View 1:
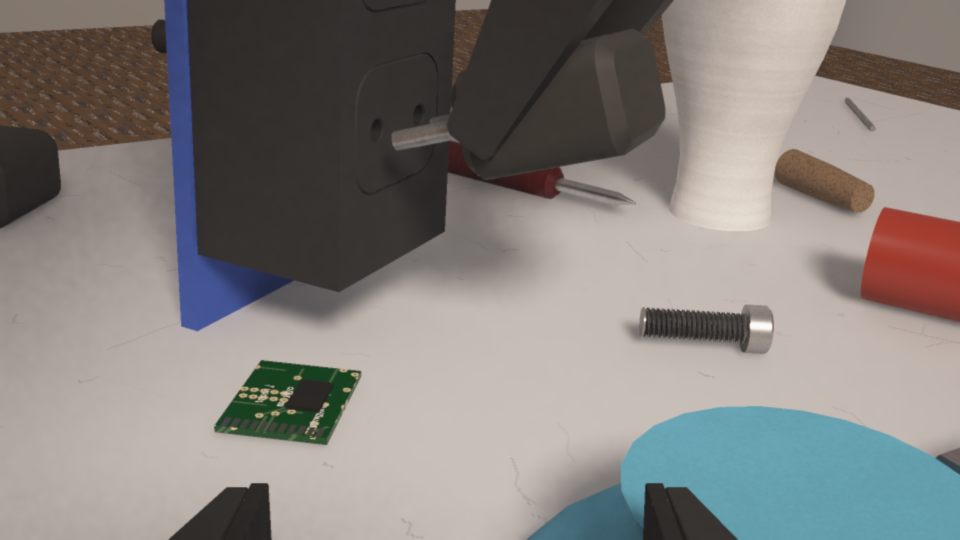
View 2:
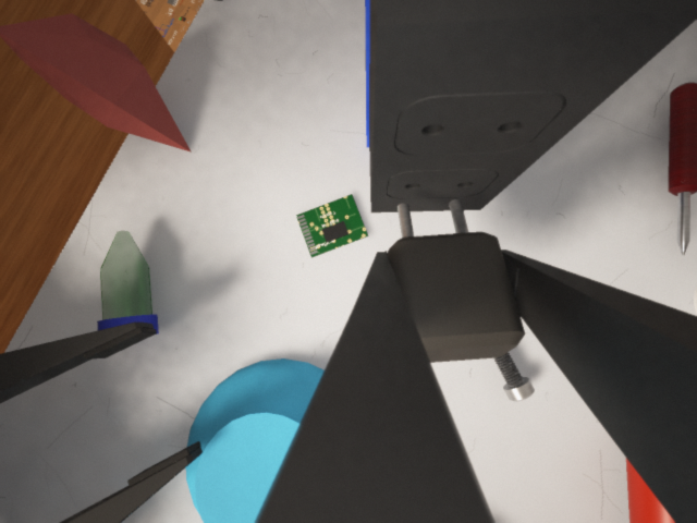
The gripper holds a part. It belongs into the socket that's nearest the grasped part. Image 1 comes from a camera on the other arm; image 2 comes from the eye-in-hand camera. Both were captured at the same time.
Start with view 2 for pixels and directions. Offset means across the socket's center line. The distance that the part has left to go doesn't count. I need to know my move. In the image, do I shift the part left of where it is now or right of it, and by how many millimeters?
Right of it, 4 mm
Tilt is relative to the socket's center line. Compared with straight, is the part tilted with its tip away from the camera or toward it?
It's tilted with its tip away from the camera.
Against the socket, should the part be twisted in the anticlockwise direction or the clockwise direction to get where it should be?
anticlockwise
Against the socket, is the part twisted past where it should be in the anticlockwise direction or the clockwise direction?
clockwise
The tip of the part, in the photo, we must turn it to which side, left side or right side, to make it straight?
right
